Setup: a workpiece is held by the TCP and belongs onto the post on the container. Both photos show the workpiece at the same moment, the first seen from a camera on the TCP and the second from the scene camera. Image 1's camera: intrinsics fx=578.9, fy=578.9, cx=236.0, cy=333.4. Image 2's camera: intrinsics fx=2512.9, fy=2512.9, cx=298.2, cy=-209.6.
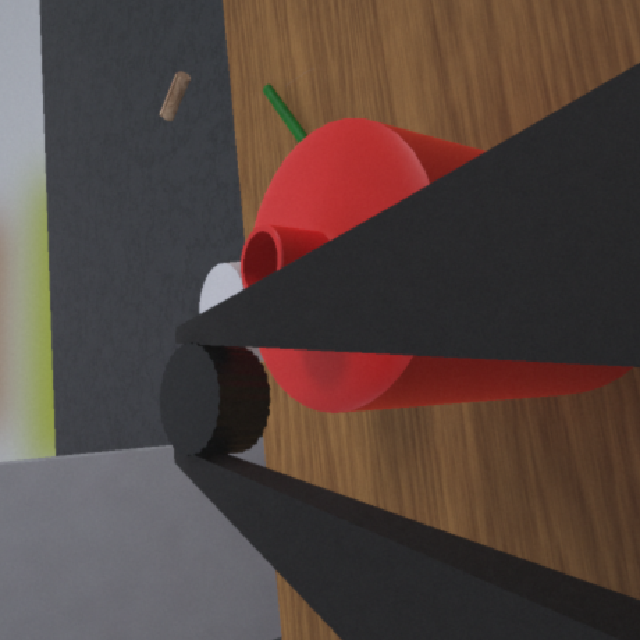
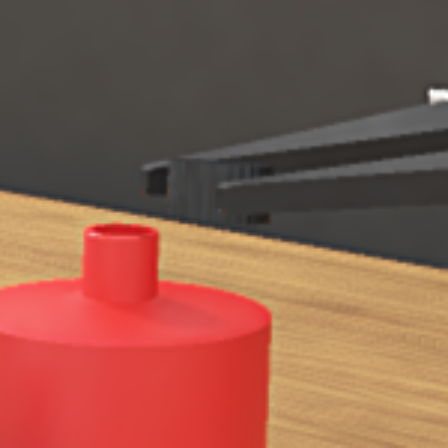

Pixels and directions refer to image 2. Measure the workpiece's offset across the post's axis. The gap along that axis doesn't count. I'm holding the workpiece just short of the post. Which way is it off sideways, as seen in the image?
Right.
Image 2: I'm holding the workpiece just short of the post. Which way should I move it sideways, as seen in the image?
Left.
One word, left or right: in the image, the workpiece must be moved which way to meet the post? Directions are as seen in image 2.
left
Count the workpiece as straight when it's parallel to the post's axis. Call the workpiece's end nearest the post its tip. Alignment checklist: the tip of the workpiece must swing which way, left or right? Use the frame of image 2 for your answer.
right
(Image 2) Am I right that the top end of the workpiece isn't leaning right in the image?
No
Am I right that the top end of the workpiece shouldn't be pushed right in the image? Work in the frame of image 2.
Yes
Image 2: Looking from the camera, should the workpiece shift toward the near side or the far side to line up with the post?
Far side
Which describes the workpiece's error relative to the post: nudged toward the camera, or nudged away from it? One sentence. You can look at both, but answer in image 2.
It's nudged toward the camera.
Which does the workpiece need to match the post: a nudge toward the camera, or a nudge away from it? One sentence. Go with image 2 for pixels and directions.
It needs a nudge away from the camera.
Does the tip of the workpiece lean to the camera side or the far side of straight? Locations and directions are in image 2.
It leans to the camera side, by 7°.
